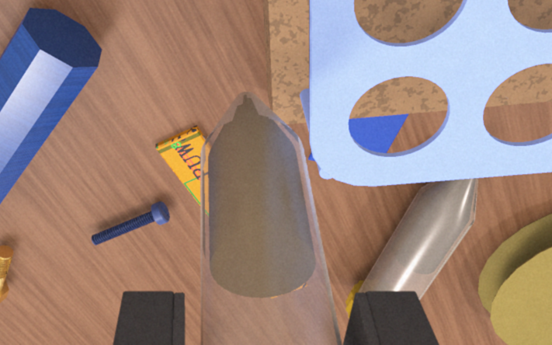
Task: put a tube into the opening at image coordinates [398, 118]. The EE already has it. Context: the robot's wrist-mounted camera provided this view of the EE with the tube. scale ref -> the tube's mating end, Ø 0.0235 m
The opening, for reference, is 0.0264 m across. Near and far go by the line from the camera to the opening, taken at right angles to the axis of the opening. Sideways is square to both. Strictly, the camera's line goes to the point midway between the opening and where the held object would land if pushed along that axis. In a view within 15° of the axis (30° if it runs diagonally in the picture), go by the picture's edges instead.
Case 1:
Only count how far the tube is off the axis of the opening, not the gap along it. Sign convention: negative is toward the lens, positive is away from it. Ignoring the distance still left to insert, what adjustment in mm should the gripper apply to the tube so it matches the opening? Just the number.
21.6
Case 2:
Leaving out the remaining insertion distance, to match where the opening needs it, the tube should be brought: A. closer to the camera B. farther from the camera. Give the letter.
B
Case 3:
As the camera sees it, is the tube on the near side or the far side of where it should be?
the near side
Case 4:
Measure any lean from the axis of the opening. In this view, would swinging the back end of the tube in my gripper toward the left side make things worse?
Yes
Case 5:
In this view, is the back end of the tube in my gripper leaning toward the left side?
Yes
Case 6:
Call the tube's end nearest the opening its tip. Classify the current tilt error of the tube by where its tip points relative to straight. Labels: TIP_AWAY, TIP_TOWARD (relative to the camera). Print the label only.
TIP_TOWARD
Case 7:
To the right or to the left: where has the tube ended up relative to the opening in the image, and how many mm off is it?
To the left, 35.7 mm
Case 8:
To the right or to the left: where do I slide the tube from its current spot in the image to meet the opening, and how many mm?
To the right, 35.7 mm
